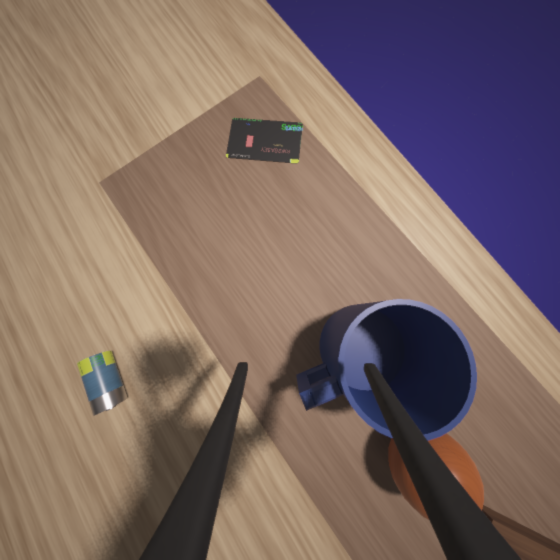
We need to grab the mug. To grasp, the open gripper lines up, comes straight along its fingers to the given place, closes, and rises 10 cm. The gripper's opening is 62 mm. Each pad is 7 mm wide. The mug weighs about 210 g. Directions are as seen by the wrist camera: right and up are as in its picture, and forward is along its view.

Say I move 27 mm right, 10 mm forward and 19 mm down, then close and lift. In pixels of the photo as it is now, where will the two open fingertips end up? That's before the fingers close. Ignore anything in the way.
(295, 391) and (402, 392)

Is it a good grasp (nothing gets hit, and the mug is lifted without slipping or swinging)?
No
